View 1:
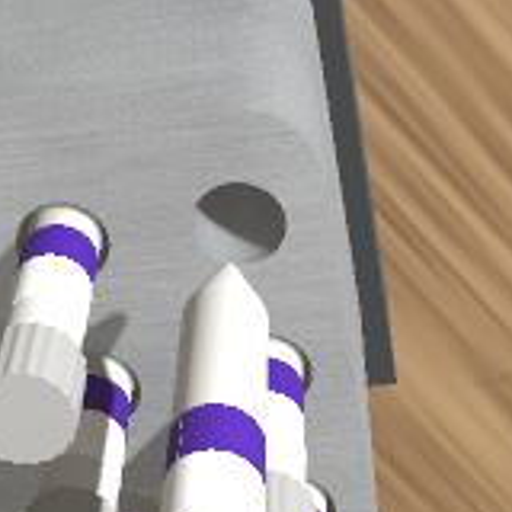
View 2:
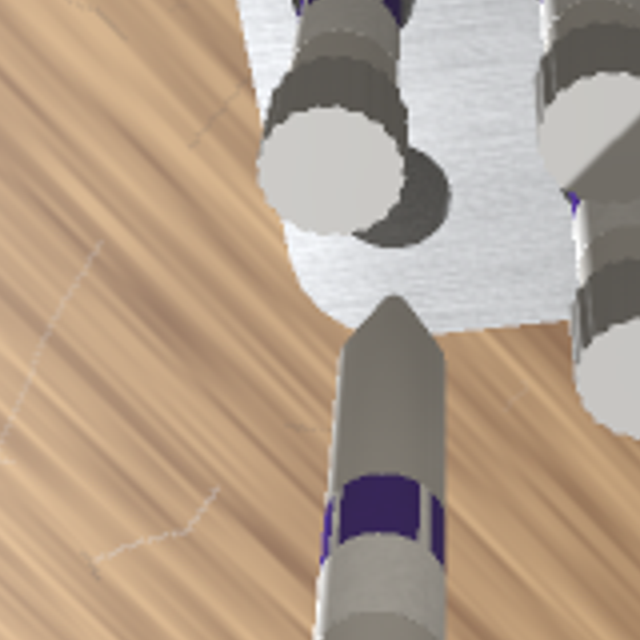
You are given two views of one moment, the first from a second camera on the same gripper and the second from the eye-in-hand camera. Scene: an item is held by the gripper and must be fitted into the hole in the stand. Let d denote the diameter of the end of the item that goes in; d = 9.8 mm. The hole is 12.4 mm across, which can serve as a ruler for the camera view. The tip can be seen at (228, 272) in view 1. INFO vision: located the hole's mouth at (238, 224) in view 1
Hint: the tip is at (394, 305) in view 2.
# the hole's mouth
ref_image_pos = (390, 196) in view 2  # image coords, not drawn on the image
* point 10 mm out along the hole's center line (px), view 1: (236, 272)
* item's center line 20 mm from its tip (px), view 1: (220, 388)
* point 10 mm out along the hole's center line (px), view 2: (386, 254)
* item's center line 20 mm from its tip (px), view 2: (388, 453)
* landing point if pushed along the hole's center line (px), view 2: (399, 220)
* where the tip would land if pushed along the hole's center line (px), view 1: (231, 204)

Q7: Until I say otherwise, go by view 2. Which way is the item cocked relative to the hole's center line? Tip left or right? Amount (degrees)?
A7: 1° left

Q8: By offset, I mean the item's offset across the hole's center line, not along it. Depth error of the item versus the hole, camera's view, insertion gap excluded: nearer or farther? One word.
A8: farther

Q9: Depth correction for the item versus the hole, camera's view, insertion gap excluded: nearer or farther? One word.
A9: nearer
